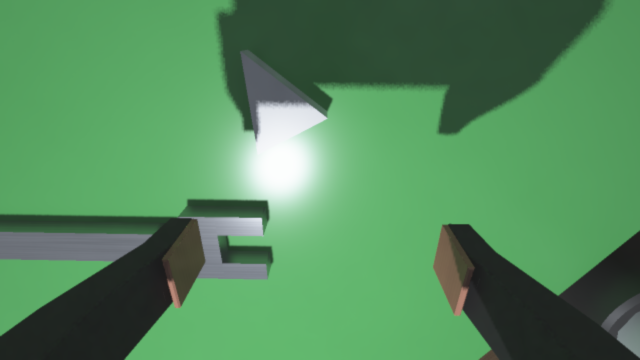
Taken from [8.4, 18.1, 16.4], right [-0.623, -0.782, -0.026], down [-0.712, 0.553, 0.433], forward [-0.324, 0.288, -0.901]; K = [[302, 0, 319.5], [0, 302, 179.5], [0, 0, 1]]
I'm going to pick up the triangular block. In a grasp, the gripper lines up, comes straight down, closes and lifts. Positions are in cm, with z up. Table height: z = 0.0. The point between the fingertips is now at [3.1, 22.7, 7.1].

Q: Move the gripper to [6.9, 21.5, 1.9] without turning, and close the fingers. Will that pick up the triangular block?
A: No.

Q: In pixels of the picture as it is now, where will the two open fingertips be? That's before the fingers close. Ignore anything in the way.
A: [200, 110] and [385, 112]

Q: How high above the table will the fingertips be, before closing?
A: 1.9 cm

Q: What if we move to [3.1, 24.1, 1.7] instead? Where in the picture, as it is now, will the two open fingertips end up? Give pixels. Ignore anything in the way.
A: [222, 192] and [383, 195]

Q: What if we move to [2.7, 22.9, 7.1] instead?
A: [206, 248] and [438, 254]

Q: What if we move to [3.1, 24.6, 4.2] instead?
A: [200, 221] and [382, 225]

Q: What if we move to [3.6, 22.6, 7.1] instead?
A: [192, 229] and [431, 234]
